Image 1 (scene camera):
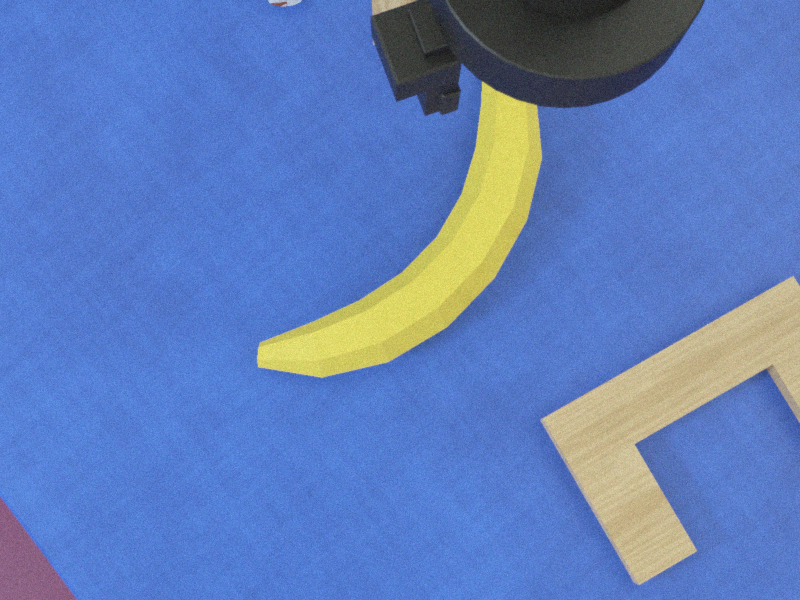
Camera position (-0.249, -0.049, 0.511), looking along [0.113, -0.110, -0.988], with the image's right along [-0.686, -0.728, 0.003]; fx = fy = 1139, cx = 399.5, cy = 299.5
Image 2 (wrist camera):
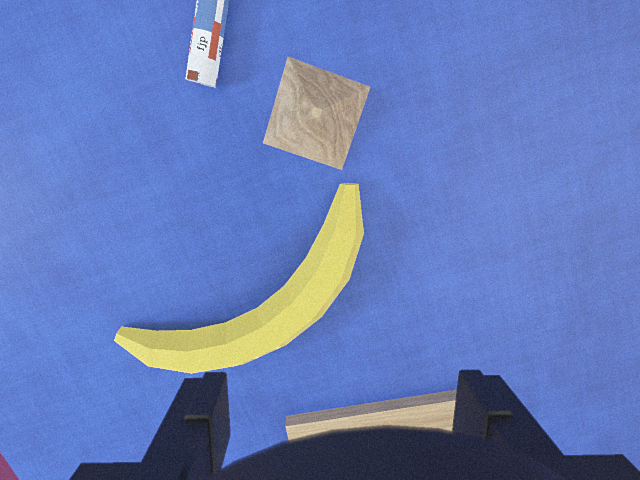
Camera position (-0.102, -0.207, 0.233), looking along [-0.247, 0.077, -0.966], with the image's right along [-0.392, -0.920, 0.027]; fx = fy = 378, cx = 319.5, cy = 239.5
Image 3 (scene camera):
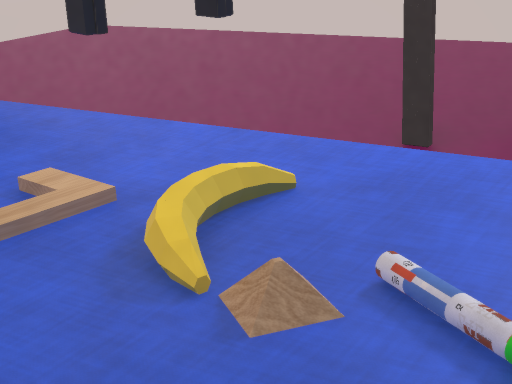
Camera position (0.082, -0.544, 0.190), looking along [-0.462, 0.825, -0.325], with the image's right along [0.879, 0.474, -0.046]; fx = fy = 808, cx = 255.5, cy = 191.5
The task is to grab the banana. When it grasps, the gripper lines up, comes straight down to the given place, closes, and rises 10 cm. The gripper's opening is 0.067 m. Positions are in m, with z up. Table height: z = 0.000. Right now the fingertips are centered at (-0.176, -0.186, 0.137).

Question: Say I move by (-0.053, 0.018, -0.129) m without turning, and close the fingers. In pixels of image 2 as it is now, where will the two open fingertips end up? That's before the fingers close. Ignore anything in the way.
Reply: (280, 344) and (381, 343)

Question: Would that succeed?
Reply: No.

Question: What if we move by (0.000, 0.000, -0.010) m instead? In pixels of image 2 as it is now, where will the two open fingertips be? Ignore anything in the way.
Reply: (235, 383) and (442, 380)

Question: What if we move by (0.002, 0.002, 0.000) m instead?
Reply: (221, 402) and (447, 399)
